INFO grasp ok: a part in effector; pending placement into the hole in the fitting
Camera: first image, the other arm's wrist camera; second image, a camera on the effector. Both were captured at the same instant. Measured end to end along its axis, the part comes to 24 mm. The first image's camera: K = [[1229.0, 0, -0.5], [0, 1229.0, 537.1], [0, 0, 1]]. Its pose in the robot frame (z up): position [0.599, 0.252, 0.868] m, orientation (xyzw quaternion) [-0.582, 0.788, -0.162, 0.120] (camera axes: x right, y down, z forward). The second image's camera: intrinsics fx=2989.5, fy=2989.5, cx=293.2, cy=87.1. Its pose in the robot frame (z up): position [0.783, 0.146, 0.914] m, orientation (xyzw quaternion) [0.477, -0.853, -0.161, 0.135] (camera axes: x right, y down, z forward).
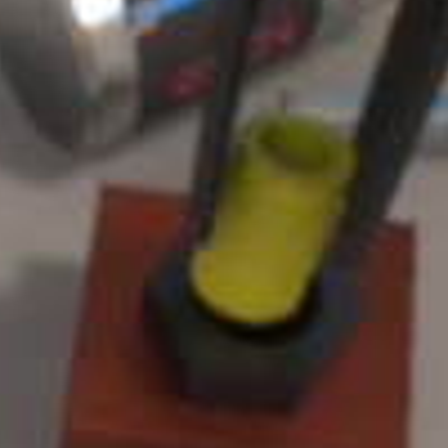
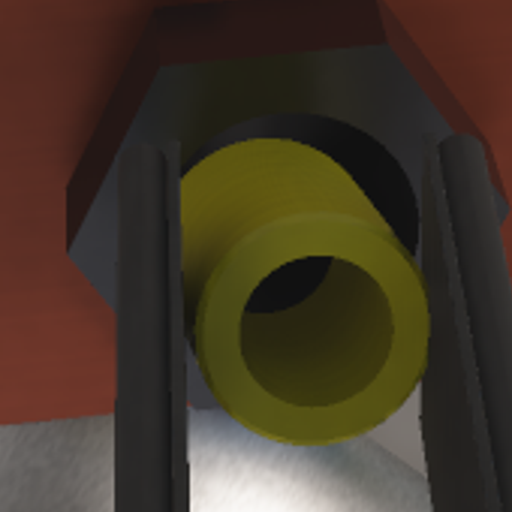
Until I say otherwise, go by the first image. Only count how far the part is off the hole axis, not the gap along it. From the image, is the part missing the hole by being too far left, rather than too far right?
Yes

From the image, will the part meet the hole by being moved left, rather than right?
No

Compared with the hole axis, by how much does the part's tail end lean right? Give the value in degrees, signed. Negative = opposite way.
3

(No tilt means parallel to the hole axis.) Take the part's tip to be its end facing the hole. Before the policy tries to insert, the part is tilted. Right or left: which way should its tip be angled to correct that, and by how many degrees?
Right, 3 degrees

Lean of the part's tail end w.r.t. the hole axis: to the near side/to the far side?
Far side

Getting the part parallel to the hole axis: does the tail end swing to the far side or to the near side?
Near side
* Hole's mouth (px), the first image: [256, 290]
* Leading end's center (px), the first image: [246, 280]
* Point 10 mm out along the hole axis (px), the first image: [270, 249]
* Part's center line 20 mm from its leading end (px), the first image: [289, 170]
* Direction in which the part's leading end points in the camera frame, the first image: [-0.13, 0.56, 0.82]
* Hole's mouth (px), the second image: [289, 231]
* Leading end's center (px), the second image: [265, 245]
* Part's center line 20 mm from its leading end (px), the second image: [308, 317]
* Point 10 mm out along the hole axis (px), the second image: [300, 294]
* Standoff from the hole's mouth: 2.0 mm
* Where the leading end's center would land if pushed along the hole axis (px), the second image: [263, 233]
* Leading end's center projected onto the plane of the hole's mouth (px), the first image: [243, 288]

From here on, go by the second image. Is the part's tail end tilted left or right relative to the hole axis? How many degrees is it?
Right, 6°

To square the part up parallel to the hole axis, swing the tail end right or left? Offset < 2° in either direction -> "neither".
Left
